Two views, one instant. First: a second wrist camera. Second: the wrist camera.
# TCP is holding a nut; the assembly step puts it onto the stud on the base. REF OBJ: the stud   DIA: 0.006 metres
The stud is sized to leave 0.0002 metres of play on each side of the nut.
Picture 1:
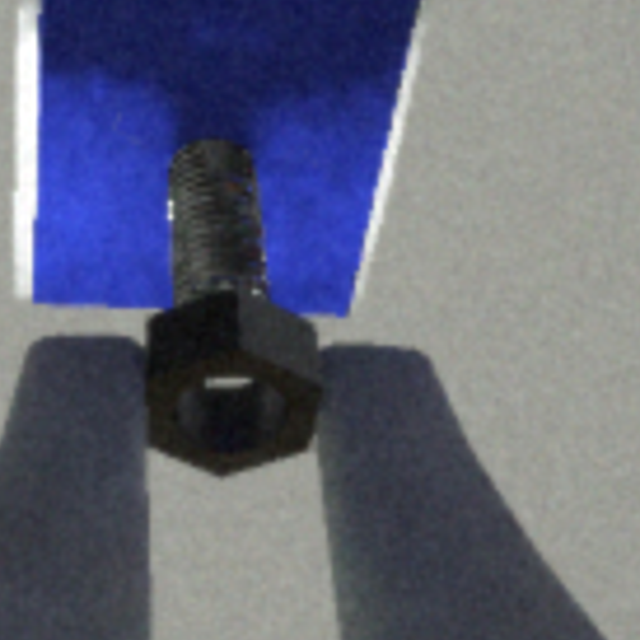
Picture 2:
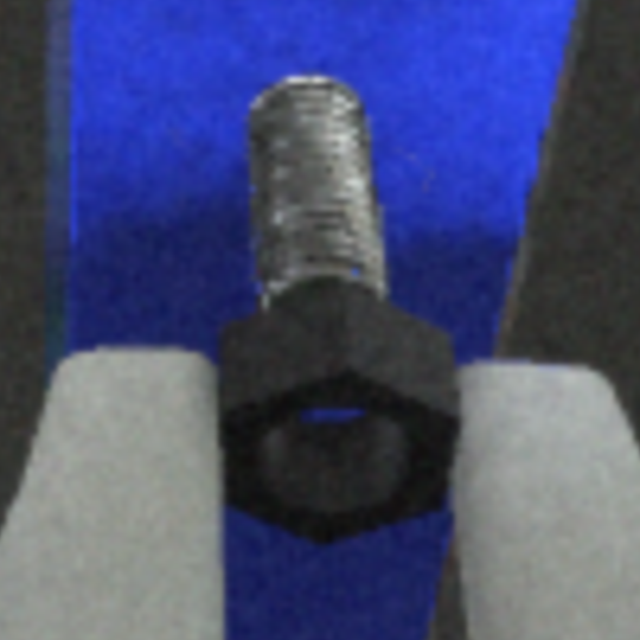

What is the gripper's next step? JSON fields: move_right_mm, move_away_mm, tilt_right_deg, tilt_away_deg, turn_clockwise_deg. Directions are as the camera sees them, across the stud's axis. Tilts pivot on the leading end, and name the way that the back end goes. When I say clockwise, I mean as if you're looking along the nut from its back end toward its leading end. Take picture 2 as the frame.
{"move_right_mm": 0.0, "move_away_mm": -0.1, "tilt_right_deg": 0, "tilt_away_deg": 0, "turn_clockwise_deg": 0}
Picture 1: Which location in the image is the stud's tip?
[222, 316]
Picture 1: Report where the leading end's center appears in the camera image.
[225, 349]
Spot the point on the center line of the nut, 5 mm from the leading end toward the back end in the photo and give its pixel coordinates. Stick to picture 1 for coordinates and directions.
[230, 415]
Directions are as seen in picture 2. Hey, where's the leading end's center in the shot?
[327, 369]
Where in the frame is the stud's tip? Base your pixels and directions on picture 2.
[324, 319]
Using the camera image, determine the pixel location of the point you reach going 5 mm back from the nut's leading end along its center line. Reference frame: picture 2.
[335, 460]
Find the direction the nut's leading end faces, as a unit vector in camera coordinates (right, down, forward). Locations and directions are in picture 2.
[0.01, -0.67, 0.74]
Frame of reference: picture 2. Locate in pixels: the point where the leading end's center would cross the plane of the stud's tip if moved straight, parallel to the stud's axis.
[323, 322]
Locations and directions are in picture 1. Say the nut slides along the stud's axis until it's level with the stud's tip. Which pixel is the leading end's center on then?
[222, 314]
